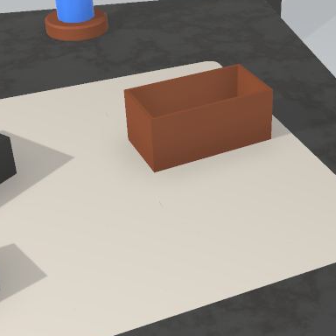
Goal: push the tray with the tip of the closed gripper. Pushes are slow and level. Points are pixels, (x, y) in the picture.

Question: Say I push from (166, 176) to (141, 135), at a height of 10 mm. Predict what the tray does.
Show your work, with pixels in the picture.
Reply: In the picture, it goes mostly up.
The center of mass is at (199, 119). Projected to the push's height, it's at (199, 131).
The push's line passes left of the center of mass.
Pushing up, left of the center of mass, turns it clockwise.
Answer: It slides, and turns clockwise by about 45° (seen from above).
